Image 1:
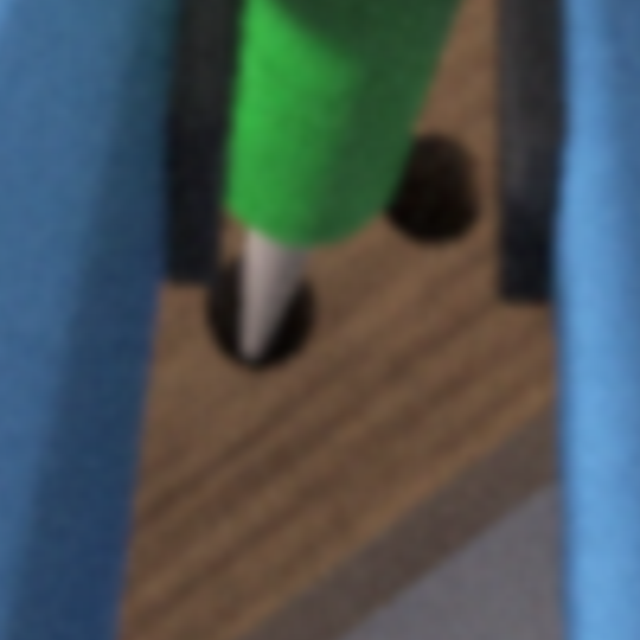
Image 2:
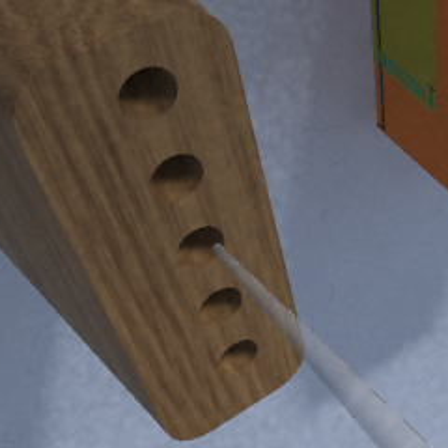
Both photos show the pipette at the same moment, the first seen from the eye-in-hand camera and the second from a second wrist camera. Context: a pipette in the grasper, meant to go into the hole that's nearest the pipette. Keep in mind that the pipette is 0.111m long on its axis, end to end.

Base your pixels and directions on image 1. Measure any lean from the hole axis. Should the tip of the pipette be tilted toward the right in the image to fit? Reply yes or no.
yes

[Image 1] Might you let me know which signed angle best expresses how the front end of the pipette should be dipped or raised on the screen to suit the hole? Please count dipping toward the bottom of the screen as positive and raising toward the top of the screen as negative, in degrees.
-4°

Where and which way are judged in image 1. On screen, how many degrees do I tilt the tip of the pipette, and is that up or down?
4°, up

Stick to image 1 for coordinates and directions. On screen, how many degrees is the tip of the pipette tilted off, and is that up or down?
4°, down

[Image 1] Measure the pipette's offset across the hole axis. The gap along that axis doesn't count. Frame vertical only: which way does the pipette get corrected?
Toward the top

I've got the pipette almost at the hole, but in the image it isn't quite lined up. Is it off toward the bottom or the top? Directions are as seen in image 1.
bottom

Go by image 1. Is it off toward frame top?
No
